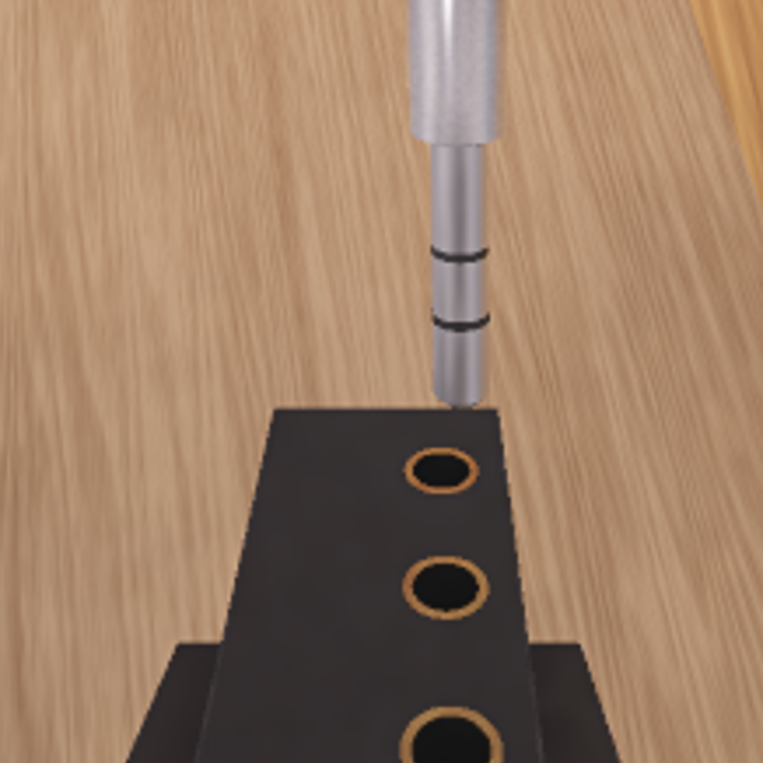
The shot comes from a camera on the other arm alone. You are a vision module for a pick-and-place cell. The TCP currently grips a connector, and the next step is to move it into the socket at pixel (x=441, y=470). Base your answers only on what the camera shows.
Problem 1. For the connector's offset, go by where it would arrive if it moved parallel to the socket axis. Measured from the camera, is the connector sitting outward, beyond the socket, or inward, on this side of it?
Inward

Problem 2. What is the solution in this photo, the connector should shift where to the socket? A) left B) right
A

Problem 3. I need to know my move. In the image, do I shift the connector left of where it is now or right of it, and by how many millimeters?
Left of it, 2 mm

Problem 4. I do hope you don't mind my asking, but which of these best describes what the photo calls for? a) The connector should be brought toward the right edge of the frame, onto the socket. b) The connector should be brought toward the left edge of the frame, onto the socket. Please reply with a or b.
b
